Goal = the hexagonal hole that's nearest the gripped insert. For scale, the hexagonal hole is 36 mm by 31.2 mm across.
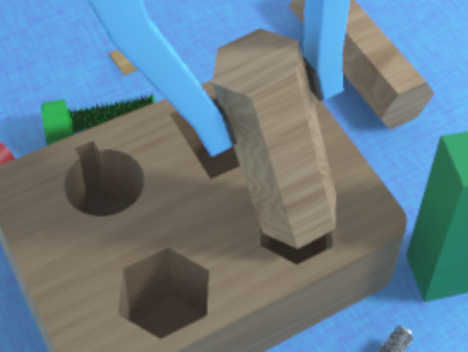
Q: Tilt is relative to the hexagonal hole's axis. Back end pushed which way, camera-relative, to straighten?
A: Toward the camera.
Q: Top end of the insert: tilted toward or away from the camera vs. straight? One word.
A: away
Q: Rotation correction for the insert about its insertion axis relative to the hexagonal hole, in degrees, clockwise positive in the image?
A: -4
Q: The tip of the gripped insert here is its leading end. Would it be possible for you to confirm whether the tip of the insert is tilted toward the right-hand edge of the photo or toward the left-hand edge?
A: It is tilted toward the right-hand edge.
